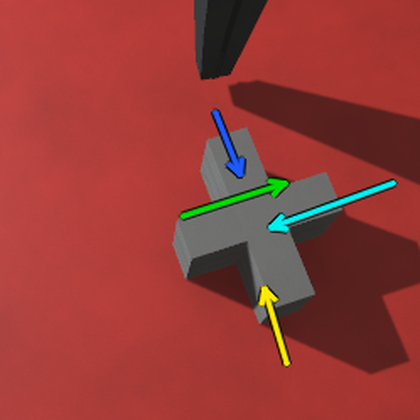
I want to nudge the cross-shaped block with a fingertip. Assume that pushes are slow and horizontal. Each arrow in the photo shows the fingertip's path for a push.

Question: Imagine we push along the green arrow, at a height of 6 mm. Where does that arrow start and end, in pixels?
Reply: From [182, 216] to [284, 183]

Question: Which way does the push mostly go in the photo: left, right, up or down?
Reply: right

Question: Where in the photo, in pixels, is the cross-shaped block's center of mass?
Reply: [253, 228]

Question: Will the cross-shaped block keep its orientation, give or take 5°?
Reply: No.
